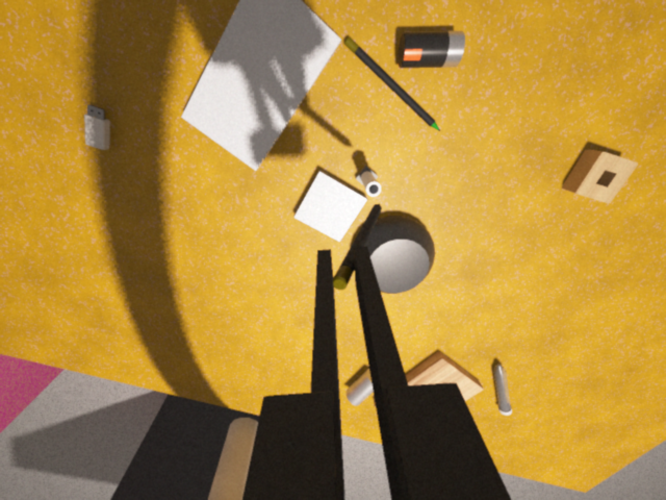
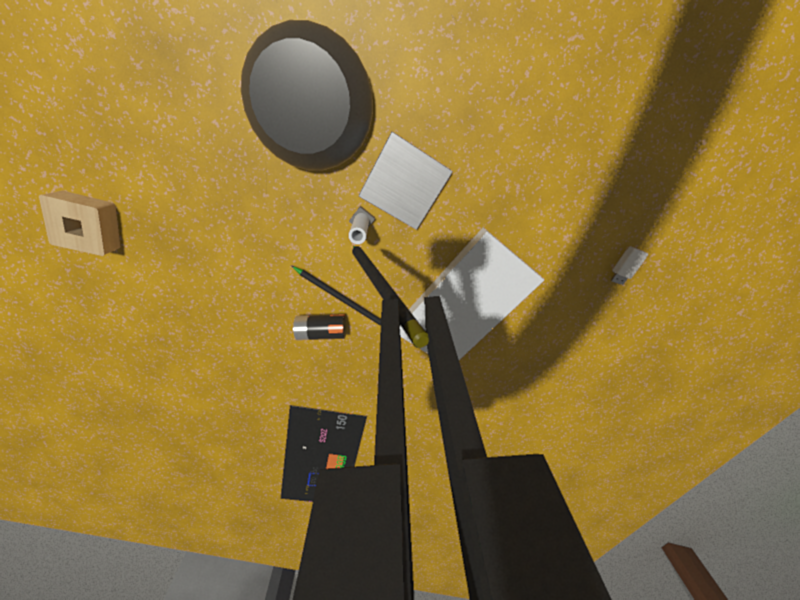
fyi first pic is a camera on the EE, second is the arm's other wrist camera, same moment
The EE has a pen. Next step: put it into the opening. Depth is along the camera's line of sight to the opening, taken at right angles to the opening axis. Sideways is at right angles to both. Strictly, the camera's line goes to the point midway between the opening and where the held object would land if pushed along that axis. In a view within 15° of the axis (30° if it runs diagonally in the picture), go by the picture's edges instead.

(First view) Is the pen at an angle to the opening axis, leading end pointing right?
Yes

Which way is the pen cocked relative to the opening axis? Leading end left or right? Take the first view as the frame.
Right

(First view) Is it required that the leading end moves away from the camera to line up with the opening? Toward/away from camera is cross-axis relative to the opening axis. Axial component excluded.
No

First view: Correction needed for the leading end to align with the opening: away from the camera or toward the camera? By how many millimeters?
Toward, 2.6 mm

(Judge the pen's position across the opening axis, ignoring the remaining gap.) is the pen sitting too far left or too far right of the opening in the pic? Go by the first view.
too far left
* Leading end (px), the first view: [379, 204]
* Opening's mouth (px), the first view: [373, 189]
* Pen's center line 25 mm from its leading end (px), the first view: [374, 214]
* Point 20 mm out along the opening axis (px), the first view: [377, 195]
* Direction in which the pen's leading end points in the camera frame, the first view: [0.29, -0.43, 0.86]
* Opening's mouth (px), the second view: [357, 235]
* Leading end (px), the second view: [353, 246]
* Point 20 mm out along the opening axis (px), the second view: [354, 244]
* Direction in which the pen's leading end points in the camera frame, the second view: [-0.34, -0.44, 0.83]
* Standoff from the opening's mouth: 33.6 mm
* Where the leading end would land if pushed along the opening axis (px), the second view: [357, 231]
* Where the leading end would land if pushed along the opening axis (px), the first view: [373, 192]
